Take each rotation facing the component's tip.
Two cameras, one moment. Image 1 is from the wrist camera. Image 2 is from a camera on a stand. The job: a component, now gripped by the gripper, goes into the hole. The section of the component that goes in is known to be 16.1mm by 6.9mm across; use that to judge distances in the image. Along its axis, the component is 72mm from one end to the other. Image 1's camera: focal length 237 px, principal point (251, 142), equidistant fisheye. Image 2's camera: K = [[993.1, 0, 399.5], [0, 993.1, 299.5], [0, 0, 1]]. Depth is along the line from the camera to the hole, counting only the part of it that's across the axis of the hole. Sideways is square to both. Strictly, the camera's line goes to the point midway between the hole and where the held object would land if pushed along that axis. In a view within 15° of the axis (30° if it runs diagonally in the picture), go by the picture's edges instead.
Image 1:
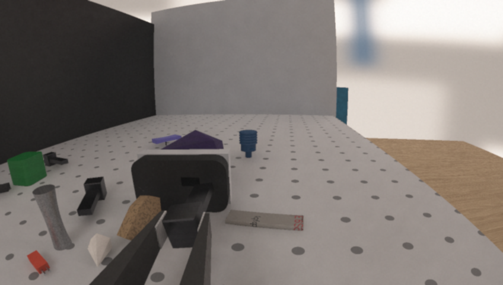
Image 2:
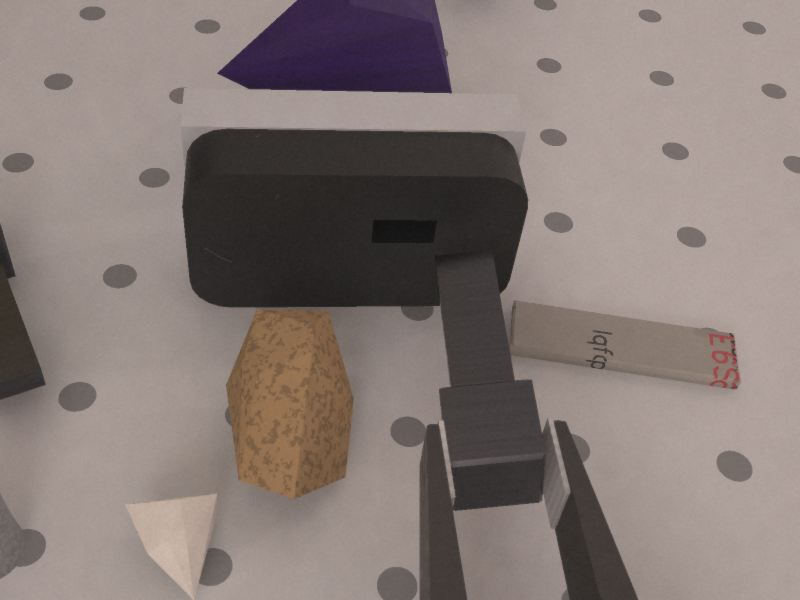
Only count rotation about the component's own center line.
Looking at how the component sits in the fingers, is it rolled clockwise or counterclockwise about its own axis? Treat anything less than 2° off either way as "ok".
clockwise
